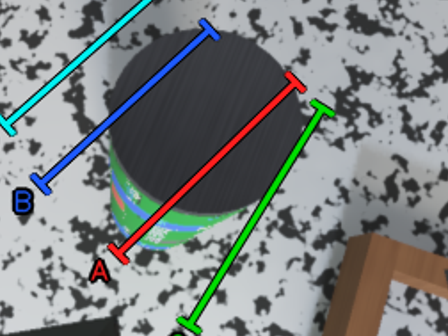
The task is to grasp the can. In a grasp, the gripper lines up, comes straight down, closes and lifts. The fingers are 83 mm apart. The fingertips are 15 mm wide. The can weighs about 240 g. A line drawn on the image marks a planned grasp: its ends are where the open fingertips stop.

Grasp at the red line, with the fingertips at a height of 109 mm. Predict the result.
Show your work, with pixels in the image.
Open fingertips: [118, 253] and [295, 82]
Way in: clear.
The fingers overlap it by 25 mm from their tips.
Width at the pads: 52 mm
Once gripped, the pads press on it about 5° from head-on.
Weight: about 240 g
Center of mass: [173, 175], 9 mm horizontally from the middle of where it's gripped
The pads can hold that.
Answer: It's held firmly, and lifts cleanly.
